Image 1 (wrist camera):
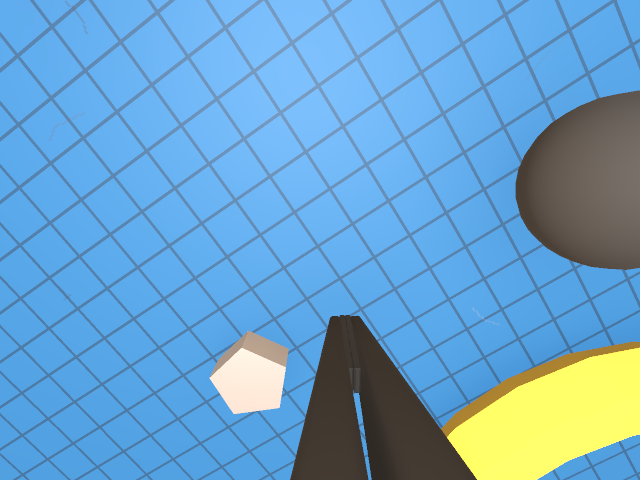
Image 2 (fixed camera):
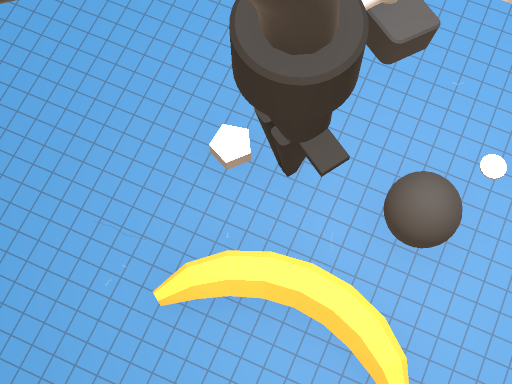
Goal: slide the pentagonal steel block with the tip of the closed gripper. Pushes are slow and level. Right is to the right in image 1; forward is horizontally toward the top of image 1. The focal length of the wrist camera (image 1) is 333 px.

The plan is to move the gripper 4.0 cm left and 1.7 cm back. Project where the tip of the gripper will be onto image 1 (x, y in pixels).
[252, 358]

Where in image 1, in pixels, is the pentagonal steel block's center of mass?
[253, 373]

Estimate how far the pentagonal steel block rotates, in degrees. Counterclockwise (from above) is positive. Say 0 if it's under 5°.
27
